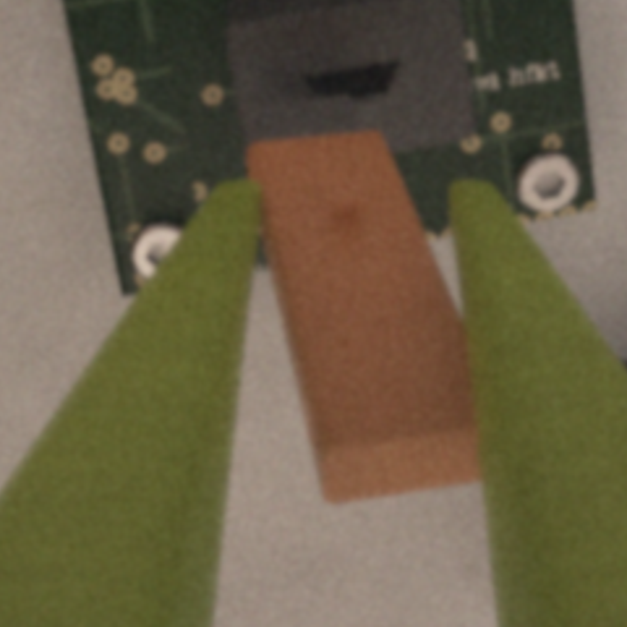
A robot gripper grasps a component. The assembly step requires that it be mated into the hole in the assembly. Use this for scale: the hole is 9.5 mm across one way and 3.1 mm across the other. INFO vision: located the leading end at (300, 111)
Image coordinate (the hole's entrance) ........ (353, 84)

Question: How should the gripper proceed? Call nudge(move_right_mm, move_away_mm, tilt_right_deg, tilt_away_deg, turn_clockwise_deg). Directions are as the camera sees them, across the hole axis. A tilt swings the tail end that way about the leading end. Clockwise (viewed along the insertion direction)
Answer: nudge(5.4, -0.4, -5, -8, -8)
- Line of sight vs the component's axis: 32°
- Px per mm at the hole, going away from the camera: 9.7
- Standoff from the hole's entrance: 3 mm
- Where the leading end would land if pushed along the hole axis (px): (298, 100)
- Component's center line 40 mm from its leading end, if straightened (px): (337, 366)
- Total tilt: 9°
